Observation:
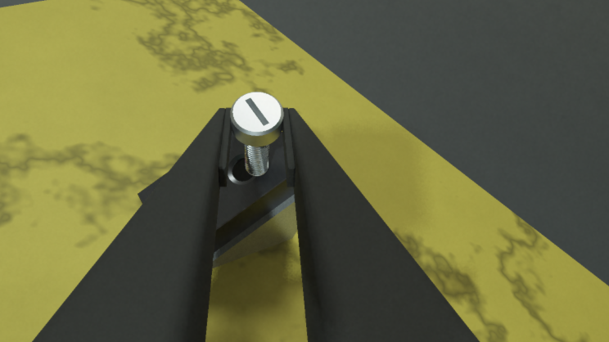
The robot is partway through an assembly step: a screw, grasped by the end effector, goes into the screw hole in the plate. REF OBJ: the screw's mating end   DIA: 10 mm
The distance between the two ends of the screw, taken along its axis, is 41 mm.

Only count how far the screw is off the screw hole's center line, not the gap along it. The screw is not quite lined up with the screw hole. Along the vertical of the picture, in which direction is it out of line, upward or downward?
Downward
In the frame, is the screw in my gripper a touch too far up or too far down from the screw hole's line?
down
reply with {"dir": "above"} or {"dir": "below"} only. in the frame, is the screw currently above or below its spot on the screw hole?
{"dir": "below"}
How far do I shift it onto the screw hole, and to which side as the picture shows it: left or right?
7.2 mm to the left
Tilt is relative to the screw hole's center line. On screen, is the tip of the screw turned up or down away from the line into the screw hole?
down
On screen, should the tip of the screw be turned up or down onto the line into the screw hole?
up
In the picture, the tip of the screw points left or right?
left
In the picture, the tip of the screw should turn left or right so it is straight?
right
